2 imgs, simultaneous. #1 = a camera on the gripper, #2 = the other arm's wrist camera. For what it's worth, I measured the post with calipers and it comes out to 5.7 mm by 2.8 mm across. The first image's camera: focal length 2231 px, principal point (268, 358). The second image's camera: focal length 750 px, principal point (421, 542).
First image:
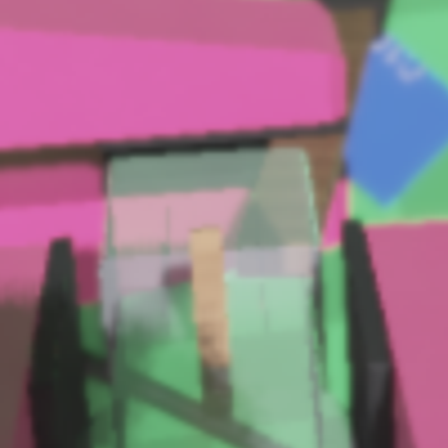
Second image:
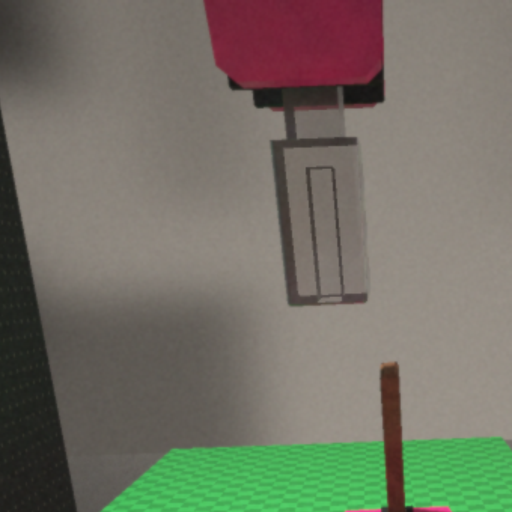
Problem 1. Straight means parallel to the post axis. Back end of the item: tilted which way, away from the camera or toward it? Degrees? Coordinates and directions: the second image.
Away from the camera, 9°

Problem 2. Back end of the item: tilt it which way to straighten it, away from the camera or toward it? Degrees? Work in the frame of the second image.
Toward the camera, 9°

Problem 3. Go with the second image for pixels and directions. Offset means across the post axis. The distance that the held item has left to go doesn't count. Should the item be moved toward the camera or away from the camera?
away from the camera

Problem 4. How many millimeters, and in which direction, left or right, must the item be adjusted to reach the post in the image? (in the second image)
7.3 mm, right

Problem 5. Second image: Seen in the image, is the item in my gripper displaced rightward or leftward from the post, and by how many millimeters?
Leftward, 7.3 mm
